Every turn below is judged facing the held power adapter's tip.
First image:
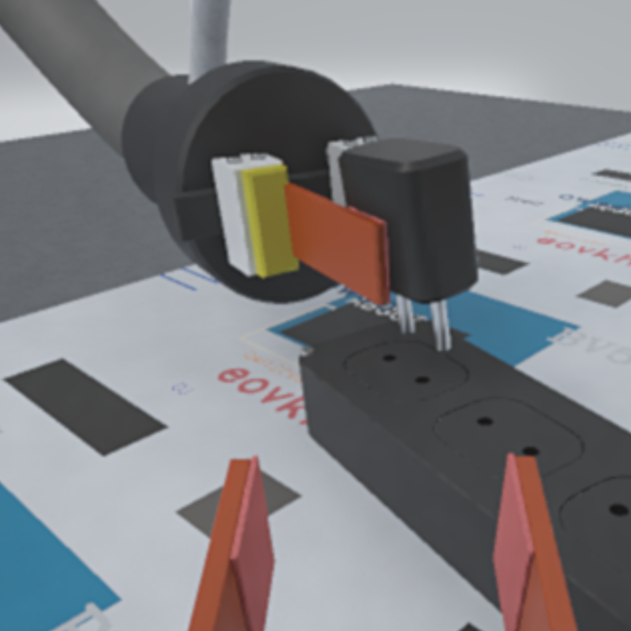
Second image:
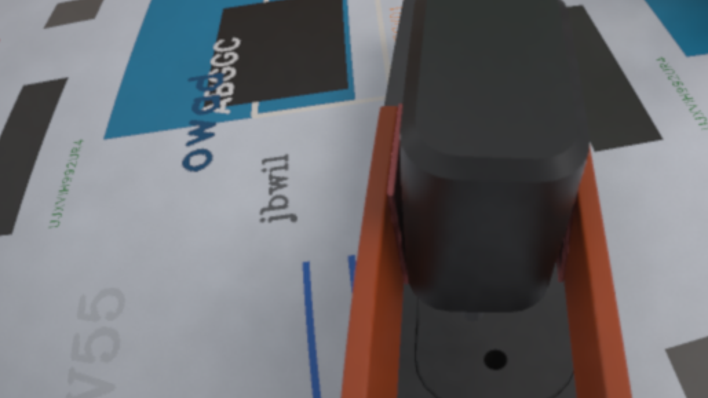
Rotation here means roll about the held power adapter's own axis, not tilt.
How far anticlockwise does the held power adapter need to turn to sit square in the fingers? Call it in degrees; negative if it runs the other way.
0
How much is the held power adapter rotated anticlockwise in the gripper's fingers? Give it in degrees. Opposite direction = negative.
0
